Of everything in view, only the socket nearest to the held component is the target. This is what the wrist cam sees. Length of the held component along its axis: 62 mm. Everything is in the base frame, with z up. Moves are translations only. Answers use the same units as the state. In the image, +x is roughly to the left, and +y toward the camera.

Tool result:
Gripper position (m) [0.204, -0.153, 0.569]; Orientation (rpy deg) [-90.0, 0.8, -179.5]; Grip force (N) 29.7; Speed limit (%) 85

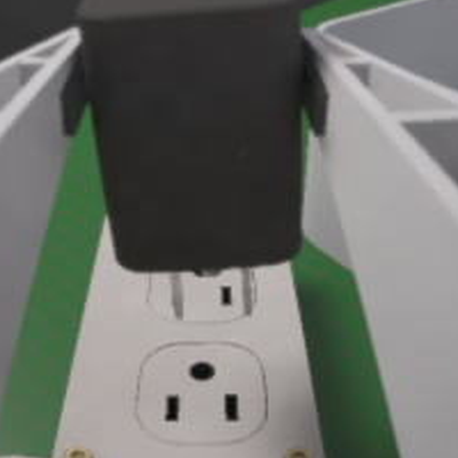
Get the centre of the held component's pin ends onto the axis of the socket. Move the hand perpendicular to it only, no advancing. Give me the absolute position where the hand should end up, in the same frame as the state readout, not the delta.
[0.206, -0.151, 0.569]
